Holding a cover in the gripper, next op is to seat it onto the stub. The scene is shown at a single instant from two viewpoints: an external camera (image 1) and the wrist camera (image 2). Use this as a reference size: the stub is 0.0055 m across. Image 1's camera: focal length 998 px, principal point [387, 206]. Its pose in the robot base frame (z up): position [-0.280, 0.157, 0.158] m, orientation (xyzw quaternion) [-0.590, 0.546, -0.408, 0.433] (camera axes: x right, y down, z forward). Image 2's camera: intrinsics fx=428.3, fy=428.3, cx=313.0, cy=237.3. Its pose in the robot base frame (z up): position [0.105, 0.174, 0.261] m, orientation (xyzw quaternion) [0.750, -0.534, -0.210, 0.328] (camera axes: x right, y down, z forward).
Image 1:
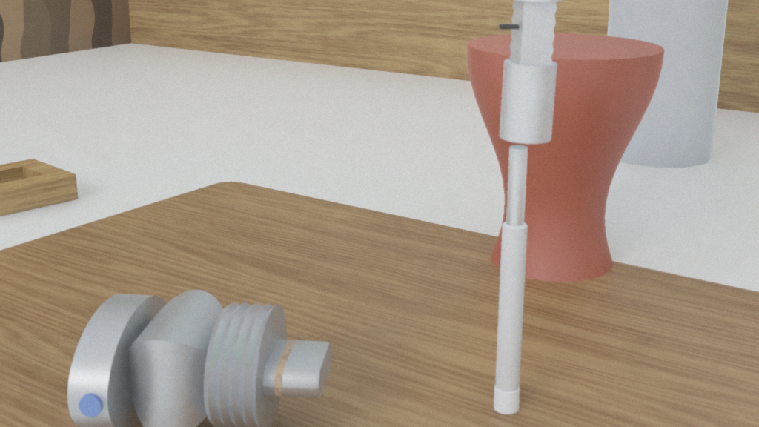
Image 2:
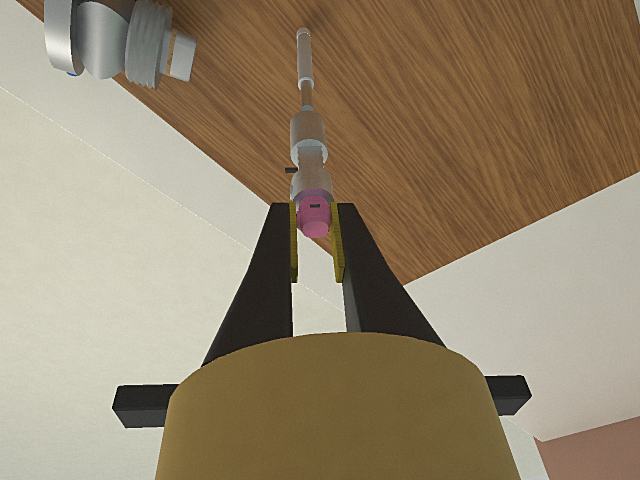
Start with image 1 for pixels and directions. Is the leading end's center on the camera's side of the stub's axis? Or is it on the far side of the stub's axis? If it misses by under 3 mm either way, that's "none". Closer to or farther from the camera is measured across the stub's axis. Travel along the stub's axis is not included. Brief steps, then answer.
Image 1: leading end at [525, 138], stub at [518, 147]
Image 2: leading end at [306, 125], stub at [307, 110]
Let g be the gap along the axis, d the offset away from image 1's camera, and s the offset to the right in image 1
s ≈ 1.8 mm
In image 1 it looks 2.7 mm out along the axis: 0.97 g + 0.23 d = 2.7
In image 2 it looks 6.4 mm out along the axis: 0.49 g - 0.79 d + 0.38 s = 6.4
Solving: g = 3.9 mm, d = -4.8 mm
Answer: Camera's side

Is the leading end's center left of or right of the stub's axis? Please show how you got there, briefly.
Leading end at [525, 138], stub at [518, 147]
Gap along the axis ≈ 3.9 mm
Pushed straight on, it lands at [524, 151]
Its miss has a component of 6.1 px right
Scale that way ≈ 3.37 px/mm
Offset = 6.1 / 3.37 = 1.8 mm
Answer: Right
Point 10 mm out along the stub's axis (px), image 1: [520, 114]
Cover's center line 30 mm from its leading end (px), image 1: [532, 36]
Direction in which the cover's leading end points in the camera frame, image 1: [-0.03, 0.96, 0.29]
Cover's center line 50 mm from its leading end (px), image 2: [312, 198]
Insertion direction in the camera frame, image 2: [-0.03, -0.72, 0.70]
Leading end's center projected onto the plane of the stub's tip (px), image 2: [306, 120]
